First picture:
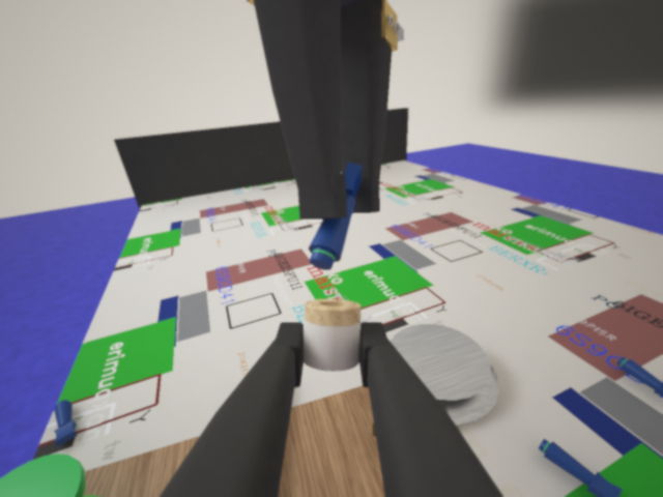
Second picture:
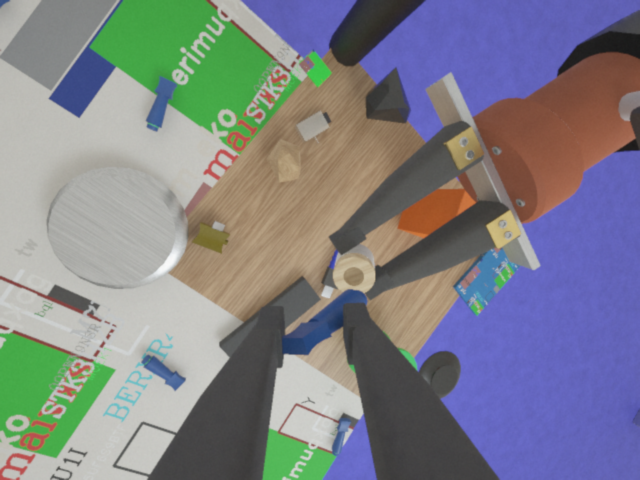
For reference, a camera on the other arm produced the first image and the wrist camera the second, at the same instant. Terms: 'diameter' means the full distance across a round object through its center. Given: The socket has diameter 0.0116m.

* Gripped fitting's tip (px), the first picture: (320, 265)
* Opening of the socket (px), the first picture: (333, 303)
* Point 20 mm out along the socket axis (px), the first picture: (334, 256)
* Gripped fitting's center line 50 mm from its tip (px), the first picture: (354, 175)
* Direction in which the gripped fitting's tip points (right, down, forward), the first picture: [-0.32, 0.85, -0.41]
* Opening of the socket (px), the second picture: (353, 276)
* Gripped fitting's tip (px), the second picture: (359, 298)
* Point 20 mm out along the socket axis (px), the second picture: (352, 293)
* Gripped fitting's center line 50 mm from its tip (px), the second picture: (292, 346)
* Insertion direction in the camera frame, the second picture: [0.14, -0.31, 0.94]
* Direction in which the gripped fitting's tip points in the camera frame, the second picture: [0.62, -0.23, 0.75]
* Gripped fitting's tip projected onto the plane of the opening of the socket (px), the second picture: (359, 284)
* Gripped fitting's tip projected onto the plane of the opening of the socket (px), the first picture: (318, 303)

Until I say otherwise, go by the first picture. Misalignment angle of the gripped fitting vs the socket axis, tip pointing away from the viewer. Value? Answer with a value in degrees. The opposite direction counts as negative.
-26

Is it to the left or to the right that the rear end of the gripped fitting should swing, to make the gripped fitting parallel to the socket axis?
Left

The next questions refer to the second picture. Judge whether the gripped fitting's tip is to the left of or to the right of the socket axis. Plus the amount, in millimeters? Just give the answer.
Right, 3.7 mm

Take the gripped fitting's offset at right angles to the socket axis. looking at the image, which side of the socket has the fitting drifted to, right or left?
right
